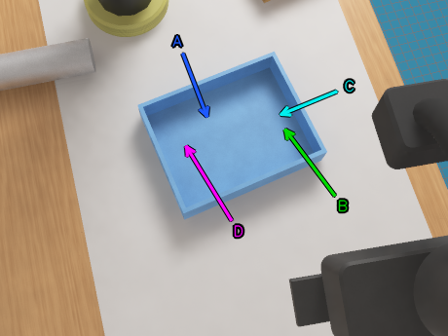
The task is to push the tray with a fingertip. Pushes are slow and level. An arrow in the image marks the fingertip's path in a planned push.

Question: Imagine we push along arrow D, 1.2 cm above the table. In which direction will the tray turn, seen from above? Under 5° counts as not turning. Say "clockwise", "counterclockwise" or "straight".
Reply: clockwise

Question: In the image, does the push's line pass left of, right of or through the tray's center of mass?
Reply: Left of it

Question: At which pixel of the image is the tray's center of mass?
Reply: (230, 135)

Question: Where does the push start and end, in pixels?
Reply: From (231, 219) to (186, 147)
